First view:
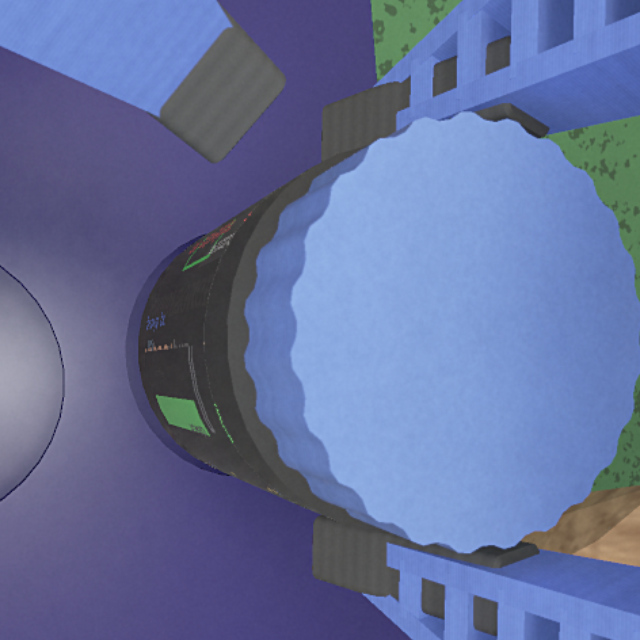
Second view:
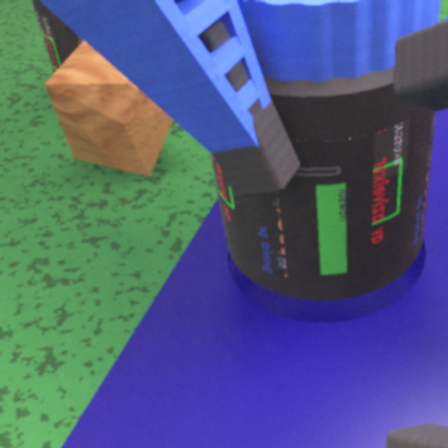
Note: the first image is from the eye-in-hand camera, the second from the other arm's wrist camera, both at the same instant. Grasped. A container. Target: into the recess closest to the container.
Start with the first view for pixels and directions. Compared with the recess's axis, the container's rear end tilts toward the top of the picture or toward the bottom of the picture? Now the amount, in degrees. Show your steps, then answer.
Leading end at [258, 351]
50 mm back along its center line: [408, 340]
If it were straight, that would be at [410, 340]
The difference has a component of 0.3 px toward the top of the picture
At about 8.1 px/mm, that's 0.3 / 8.1 = 0.0 mm
Its rear end leans asin(0.0 / 50) = 0° that way
Final answer: 0 deg
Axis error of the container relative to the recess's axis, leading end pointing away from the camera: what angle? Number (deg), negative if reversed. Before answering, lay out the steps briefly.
If it were straight, the container would be seen about 22° from end-on
It's seen about 22° from end-on
Its rear end leans 22 - 22 = 0°
Final answer: 0
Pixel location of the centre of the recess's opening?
[250, 352]
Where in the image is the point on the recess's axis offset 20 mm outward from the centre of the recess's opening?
[292, 349]
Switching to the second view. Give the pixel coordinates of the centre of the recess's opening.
[326, 249]
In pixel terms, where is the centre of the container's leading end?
[325, 236]
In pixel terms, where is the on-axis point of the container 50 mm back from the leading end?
[316, 34]
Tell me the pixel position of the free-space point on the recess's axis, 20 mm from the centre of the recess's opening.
[323, 183]
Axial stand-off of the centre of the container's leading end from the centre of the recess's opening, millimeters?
4.5 mm
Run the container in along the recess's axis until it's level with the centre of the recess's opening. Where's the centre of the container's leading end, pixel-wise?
[326, 249]
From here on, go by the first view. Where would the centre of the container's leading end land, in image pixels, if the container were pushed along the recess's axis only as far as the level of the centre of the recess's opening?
[250, 352]
